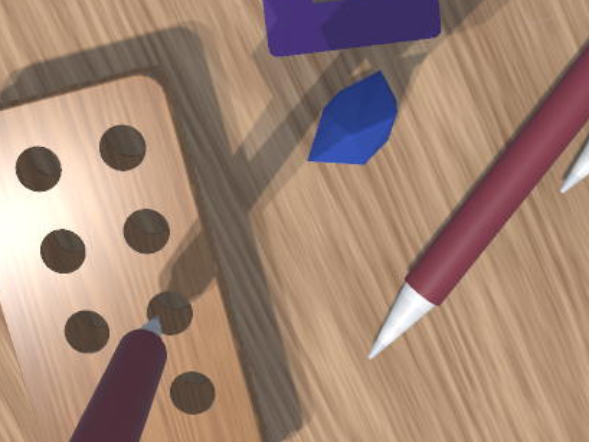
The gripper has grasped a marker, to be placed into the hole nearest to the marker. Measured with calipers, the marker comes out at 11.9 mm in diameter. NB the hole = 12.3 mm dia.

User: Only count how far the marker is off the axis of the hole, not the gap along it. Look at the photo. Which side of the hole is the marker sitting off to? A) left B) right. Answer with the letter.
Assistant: A
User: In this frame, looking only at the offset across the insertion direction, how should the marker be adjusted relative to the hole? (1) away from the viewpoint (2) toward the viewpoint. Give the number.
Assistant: 2
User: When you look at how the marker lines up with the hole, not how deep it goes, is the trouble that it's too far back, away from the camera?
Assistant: Yes
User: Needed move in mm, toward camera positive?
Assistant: 2 mm
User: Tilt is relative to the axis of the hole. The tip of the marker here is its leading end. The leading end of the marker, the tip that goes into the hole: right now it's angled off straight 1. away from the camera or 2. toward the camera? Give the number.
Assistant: 1
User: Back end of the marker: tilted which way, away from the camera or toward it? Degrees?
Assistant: Toward the camera, 5°
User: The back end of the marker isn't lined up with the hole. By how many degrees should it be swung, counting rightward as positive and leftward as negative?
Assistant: +3°
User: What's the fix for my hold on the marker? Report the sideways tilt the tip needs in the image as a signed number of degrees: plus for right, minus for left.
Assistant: -3°
